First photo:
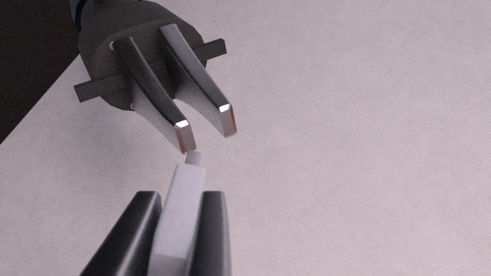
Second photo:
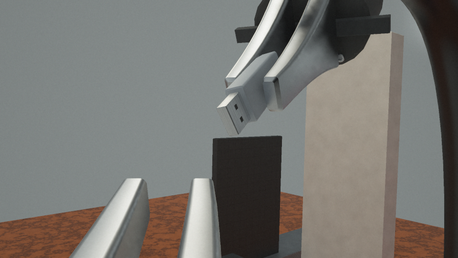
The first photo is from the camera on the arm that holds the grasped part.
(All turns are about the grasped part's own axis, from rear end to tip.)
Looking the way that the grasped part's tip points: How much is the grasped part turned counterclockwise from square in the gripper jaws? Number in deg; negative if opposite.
-12.5
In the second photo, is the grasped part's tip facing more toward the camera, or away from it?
toward
